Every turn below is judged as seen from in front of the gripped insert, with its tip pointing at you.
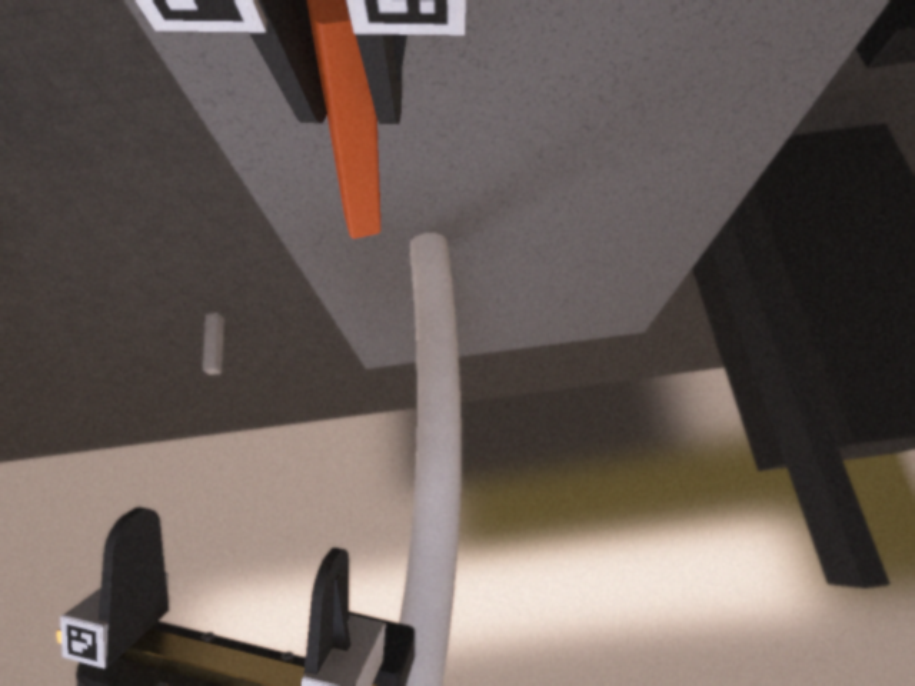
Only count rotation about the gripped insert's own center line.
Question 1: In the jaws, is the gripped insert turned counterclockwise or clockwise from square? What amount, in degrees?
clockwise, 17°

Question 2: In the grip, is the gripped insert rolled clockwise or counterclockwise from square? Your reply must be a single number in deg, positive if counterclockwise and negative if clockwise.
-17

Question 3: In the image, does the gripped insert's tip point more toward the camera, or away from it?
away
